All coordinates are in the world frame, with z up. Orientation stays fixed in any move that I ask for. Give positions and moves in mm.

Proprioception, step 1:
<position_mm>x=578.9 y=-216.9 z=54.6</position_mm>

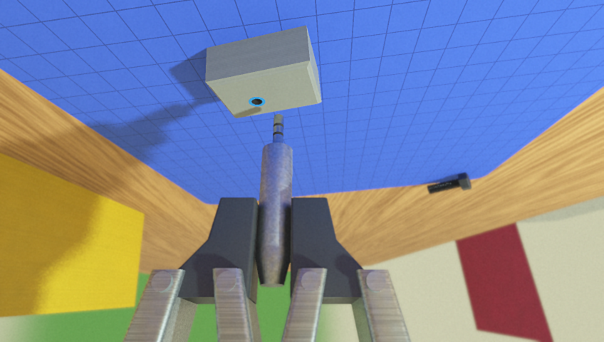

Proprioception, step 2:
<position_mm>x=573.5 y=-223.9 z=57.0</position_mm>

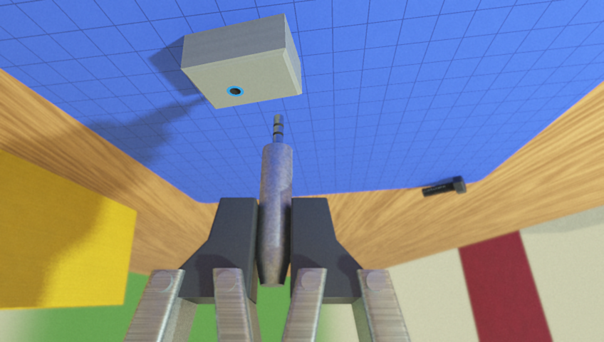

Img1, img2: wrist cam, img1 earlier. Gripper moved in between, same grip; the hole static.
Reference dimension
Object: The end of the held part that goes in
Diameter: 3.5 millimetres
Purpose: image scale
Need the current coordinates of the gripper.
x=573.5 y=-223.9 z=57.0
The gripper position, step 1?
x=578.9 y=-216.9 z=54.6
